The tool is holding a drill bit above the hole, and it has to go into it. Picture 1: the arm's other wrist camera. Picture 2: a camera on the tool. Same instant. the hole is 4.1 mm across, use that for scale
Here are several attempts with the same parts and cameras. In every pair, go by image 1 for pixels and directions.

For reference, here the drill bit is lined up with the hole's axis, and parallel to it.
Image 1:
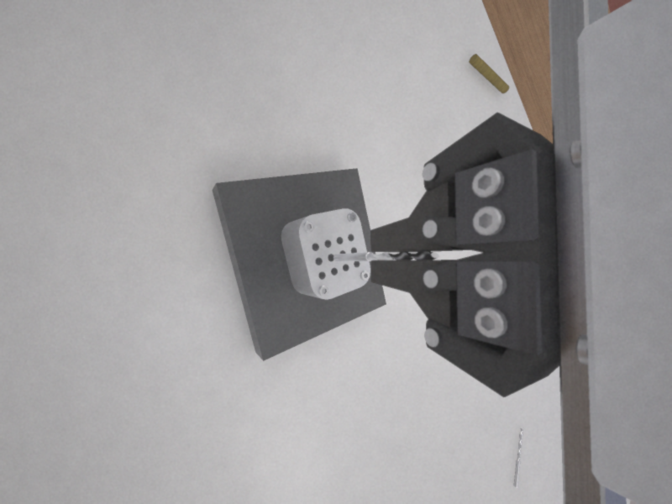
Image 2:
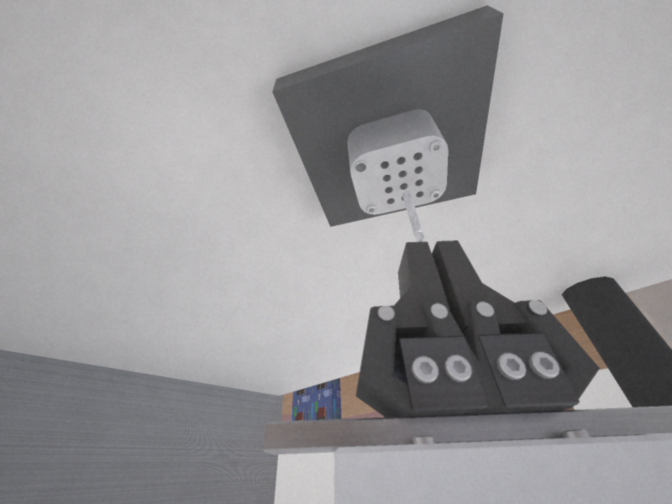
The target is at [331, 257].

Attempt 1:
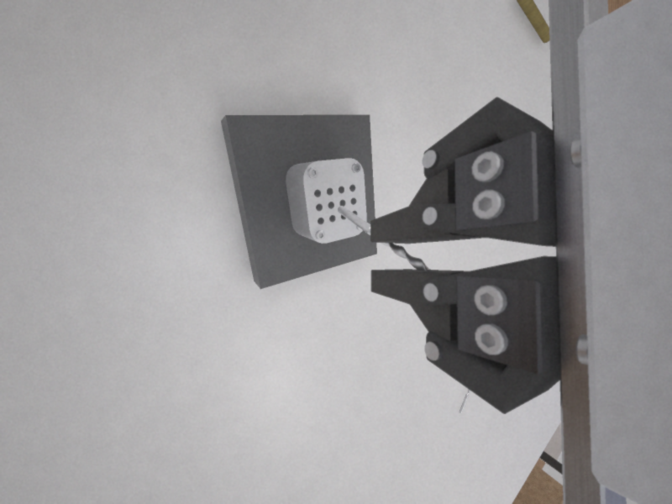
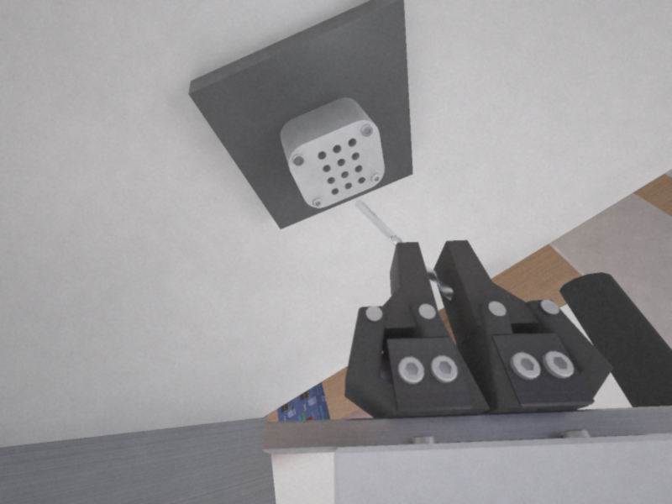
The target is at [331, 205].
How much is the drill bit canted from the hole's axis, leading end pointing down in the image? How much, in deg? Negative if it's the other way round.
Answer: -15

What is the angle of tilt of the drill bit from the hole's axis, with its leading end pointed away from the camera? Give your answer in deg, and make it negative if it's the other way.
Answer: -1
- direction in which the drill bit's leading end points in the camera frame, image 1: [-0.47, -0.46, 0.76]

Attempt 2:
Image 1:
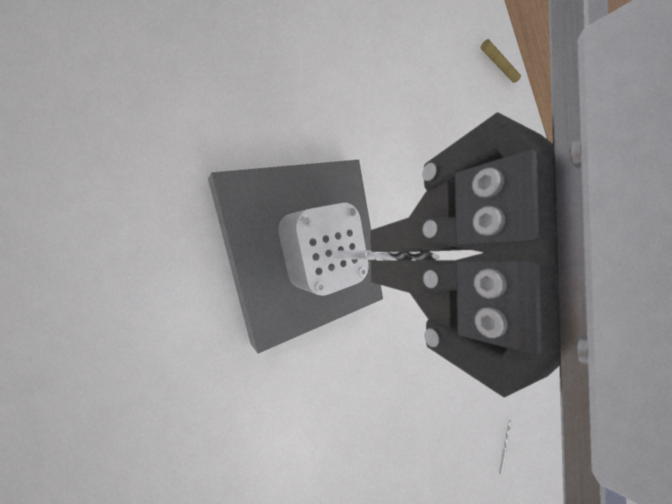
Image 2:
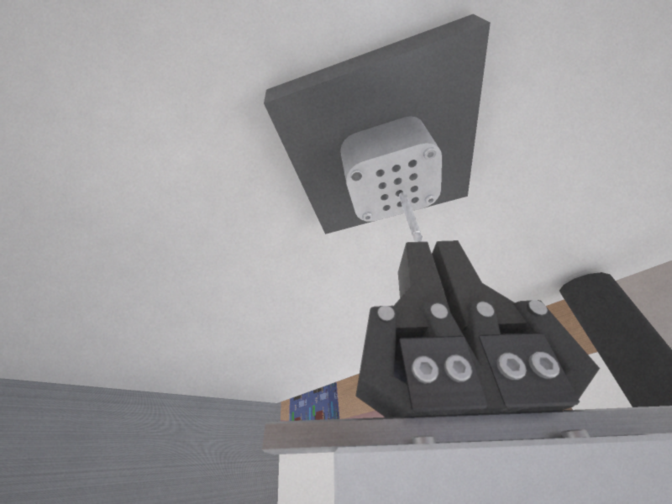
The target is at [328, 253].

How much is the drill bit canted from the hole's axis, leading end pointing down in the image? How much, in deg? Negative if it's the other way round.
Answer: +2

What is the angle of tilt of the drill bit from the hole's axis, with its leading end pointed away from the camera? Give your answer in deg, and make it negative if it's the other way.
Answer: -1
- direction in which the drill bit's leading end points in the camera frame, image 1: [-0.53, 0.00, 0.85]

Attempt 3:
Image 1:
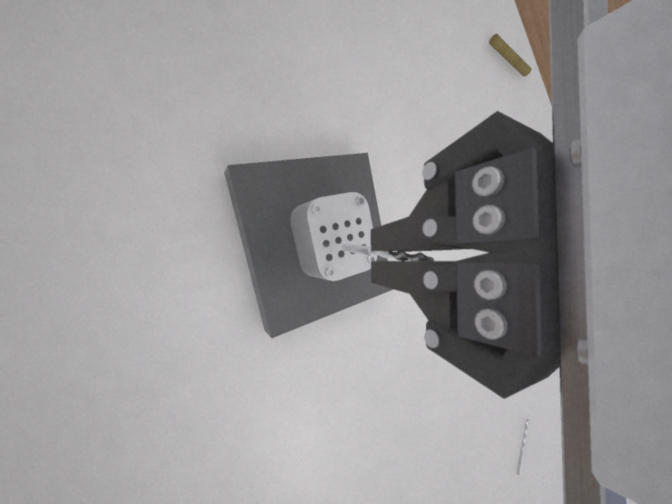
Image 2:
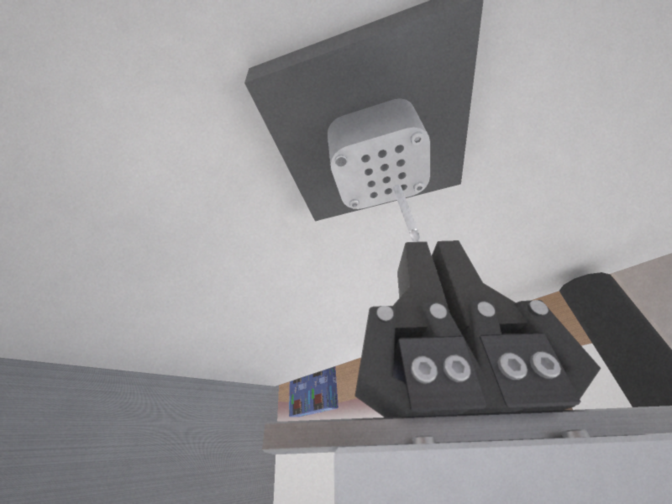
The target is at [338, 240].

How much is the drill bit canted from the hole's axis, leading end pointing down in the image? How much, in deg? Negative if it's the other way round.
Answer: -4

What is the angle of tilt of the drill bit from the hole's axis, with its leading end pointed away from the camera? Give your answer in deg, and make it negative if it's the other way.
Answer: +4
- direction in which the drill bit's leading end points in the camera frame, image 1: [-0.41, -0.08, 0.91]
